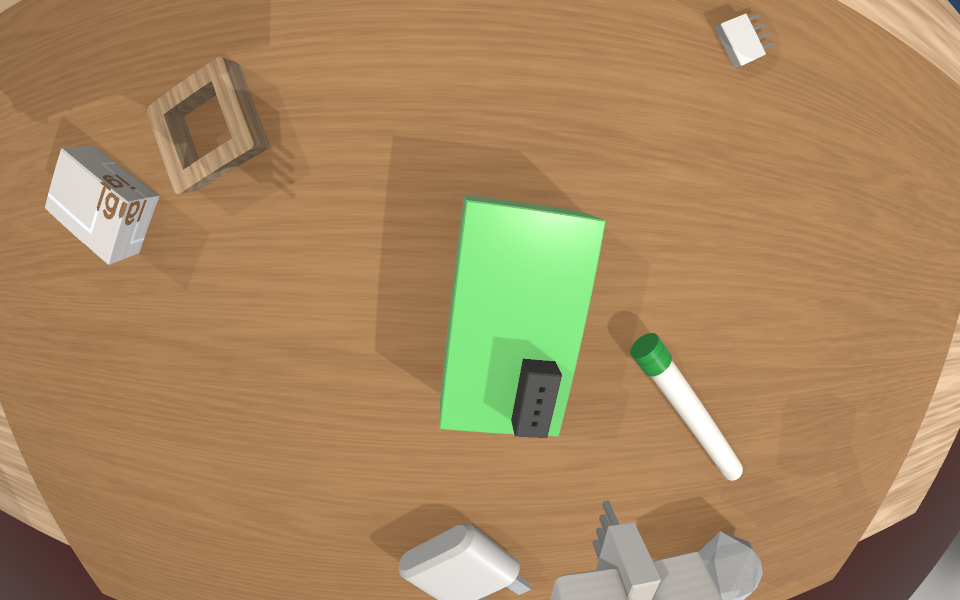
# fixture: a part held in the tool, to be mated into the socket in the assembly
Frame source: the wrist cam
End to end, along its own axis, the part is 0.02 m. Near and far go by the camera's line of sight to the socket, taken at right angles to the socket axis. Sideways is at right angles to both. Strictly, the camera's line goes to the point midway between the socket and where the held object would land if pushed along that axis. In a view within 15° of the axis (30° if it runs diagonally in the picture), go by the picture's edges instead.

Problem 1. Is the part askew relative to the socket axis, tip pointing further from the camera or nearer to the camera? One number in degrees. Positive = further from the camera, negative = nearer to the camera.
0
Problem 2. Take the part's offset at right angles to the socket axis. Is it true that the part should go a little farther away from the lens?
No
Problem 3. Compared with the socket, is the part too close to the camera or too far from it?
Too far
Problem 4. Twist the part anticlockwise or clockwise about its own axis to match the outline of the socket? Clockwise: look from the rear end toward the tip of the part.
Clockwise
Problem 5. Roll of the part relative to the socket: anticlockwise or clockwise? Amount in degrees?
6° anticlockwise
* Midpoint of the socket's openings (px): (538, 407)
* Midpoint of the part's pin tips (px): (600, 523)
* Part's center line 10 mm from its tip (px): (616, 563)
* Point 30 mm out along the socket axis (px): (564, 483)
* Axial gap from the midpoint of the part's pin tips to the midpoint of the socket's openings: 41.7 mm
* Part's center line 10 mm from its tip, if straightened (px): (616, 563)
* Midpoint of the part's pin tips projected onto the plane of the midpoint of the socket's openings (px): (554, 408)
